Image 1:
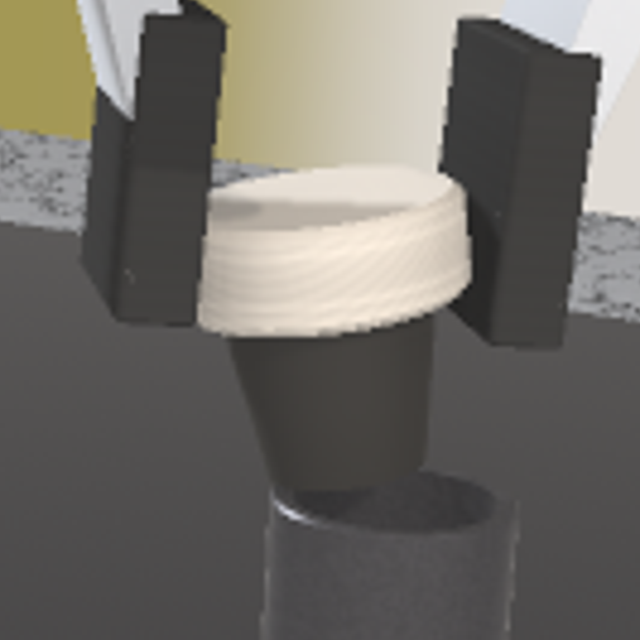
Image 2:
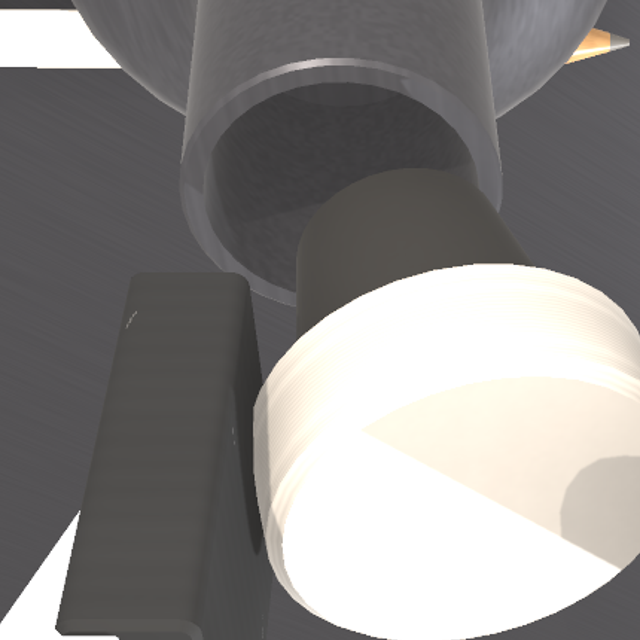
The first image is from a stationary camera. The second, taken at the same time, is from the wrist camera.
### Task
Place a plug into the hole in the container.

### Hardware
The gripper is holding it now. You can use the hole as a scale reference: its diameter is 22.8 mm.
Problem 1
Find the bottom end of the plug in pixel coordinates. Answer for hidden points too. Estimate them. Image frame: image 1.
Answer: (346, 464)

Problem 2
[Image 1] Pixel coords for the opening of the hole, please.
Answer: (394, 497)

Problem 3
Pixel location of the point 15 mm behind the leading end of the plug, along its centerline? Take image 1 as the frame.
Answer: (331, 331)

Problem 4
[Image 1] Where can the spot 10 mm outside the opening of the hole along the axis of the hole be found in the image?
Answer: (400, 408)

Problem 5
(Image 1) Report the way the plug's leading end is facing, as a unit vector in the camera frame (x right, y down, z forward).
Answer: [0.11, 0.95, 0.30]

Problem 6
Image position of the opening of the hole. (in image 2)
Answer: (342, 197)

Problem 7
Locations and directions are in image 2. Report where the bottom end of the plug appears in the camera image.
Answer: (399, 251)

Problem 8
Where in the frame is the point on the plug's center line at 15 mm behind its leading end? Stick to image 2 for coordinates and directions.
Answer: (438, 377)

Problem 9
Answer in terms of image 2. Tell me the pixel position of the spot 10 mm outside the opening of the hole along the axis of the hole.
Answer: (342, 278)

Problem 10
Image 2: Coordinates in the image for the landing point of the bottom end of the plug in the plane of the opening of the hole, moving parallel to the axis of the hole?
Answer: (398, 231)

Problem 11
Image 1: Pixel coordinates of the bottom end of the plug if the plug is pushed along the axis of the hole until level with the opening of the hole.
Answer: (345, 487)

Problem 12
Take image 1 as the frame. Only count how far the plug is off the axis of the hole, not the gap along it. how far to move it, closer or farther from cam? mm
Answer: closer, 2.5 mm

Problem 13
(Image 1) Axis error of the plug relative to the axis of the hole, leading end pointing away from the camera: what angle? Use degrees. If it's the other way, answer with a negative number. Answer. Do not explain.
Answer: 2

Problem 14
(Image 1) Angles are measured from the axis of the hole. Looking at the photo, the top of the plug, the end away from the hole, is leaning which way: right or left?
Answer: left

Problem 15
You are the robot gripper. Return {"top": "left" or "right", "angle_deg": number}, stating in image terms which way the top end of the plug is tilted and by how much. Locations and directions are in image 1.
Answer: {"top": "left", "angle_deg": 10}

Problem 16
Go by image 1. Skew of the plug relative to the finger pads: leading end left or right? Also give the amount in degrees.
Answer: 13° right
